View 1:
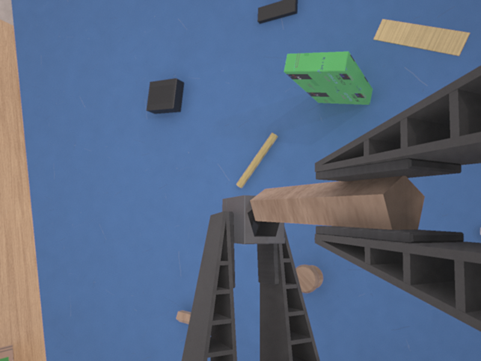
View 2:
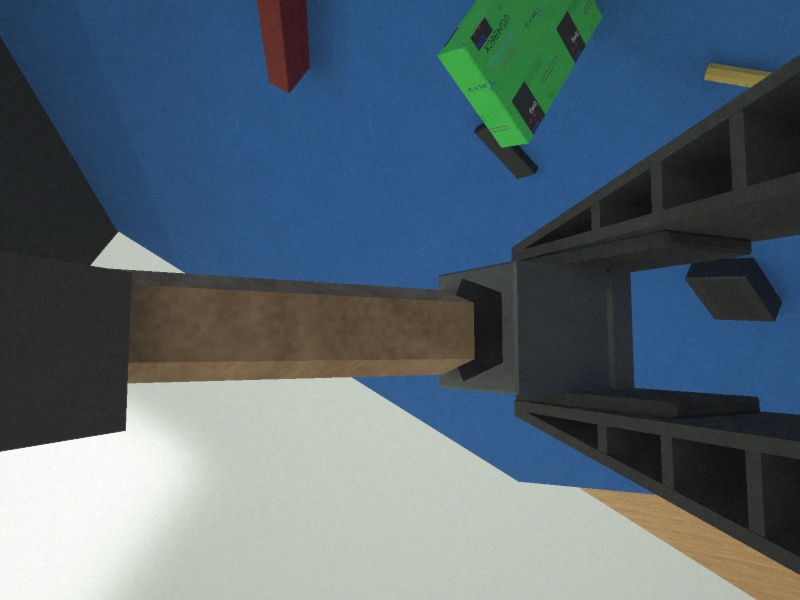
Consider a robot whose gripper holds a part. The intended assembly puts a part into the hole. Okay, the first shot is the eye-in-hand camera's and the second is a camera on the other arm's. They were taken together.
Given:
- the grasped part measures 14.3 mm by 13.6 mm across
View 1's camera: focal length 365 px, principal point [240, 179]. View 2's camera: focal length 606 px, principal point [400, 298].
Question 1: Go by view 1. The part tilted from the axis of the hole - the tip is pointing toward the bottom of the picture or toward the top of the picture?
Up
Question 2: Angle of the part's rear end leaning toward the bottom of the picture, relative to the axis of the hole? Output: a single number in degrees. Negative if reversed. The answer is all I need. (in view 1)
2.3
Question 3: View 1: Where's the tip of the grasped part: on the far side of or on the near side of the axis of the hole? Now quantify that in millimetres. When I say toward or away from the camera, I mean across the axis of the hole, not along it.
0 mm
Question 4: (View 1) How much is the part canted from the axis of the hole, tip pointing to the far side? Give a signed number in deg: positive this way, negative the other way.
0.0
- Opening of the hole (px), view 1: [265, 219]
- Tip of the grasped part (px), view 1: [264, 206]
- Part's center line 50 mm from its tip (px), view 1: [344, 205]
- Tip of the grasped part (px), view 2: [450, 331]
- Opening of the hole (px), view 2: [473, 329]
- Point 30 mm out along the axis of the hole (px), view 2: [292, 325]
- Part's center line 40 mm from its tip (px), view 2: [205, 327]
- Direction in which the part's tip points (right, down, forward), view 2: [0.84, 0.04, 0.53]
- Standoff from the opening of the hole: 0 mm
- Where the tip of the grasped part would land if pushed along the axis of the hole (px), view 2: [452, 331]
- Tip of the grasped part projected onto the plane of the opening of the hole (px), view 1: [264, 206]
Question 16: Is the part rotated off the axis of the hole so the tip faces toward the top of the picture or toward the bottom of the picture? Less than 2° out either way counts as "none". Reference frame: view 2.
none
